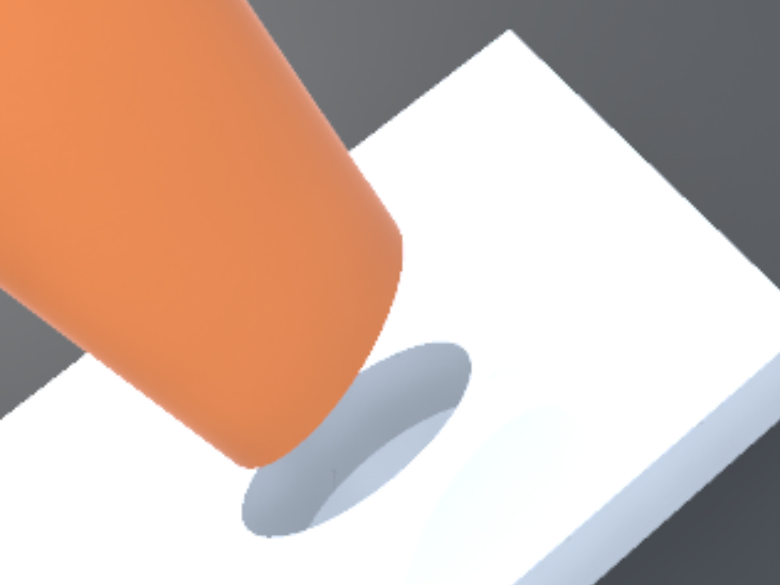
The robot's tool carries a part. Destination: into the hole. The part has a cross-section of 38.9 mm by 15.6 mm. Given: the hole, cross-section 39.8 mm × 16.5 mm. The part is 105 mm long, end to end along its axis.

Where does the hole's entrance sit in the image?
(358, 437)
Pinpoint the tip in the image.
(315, 338)
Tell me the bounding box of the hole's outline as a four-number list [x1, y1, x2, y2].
[242, 342, 470, 536]
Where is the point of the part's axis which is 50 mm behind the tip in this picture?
(120, 128)
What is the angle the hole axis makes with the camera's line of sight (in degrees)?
26 degrees
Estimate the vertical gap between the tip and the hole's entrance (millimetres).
20.0 mm
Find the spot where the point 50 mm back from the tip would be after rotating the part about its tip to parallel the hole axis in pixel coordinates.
(152, 128)
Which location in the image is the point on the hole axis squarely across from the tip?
(313, 384)
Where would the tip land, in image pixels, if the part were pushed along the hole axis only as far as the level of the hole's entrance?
(360, 395)
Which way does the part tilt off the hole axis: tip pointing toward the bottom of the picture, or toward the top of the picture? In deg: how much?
0 degrees
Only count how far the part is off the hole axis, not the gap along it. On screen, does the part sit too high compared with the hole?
Yes
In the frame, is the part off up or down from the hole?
up
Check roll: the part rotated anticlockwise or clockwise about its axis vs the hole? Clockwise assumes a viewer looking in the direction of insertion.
Anticlockwise
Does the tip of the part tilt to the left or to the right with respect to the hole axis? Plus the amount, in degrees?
Right, 4 degrees
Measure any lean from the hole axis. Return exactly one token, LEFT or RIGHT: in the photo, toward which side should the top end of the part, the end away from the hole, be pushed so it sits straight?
RIGHT
